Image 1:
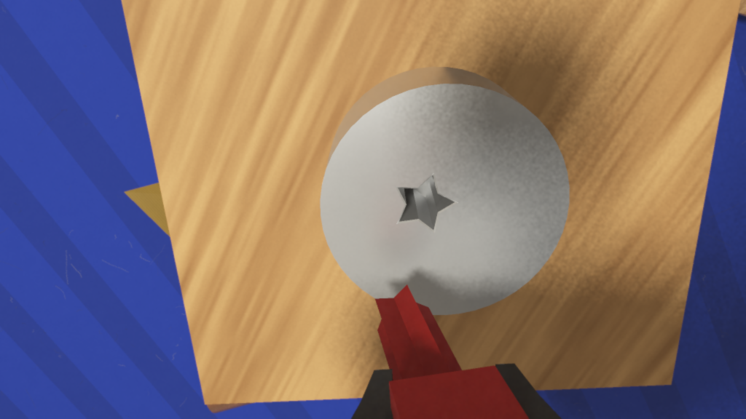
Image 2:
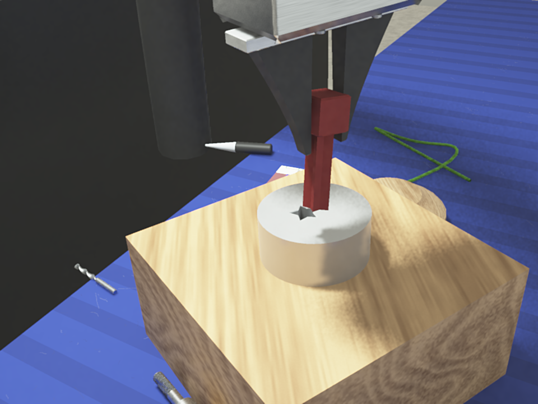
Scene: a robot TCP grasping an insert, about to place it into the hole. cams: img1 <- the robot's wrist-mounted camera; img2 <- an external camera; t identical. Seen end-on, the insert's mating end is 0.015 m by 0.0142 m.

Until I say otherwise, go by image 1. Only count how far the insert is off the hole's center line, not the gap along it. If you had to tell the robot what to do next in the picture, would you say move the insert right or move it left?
I'd say move it right.

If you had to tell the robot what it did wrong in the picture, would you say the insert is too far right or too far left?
I'd say it's too far left.

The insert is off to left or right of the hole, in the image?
Left

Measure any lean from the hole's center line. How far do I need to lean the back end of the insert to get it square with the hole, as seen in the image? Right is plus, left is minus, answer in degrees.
-9°

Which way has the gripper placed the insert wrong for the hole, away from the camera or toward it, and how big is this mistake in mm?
Away from the camera, 22 mm.

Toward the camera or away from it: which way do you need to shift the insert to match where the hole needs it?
Toward

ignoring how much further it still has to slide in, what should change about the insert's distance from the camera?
make it closer

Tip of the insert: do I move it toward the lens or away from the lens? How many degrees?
Toward the lens, 4°
